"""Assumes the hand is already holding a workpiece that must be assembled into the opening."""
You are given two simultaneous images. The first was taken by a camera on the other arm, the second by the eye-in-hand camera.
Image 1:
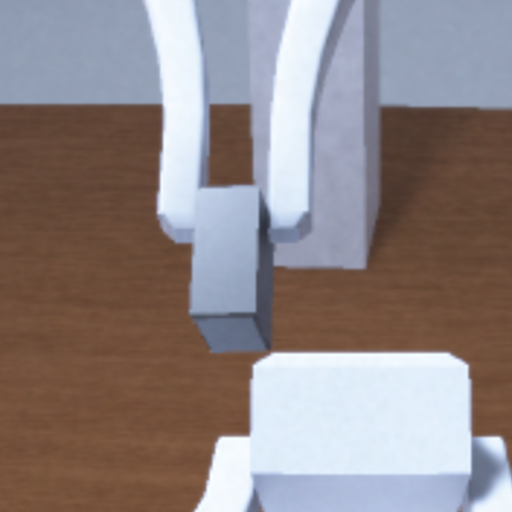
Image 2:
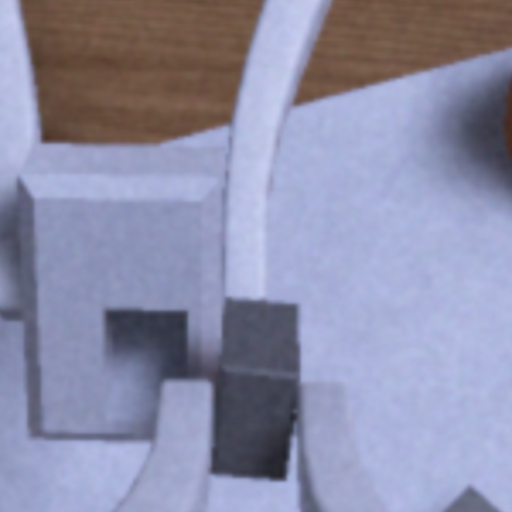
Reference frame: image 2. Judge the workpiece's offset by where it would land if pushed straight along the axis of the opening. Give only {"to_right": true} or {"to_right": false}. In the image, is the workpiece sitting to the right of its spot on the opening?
{"to_right": true}
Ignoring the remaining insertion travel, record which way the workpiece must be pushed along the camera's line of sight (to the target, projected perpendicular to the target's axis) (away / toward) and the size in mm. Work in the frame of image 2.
Away, 7.6 mm
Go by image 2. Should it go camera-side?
No.
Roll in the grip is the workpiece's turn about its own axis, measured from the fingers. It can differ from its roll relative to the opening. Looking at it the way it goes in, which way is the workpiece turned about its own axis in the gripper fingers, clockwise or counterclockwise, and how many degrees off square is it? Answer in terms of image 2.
5° clockwise
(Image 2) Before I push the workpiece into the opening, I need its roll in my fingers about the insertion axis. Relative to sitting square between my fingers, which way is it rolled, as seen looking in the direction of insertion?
Clockwise
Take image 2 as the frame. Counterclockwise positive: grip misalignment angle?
-5°
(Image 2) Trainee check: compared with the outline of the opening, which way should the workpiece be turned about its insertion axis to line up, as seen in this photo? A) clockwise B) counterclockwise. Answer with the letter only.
B
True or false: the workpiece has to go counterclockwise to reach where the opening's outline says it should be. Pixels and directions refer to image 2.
True.
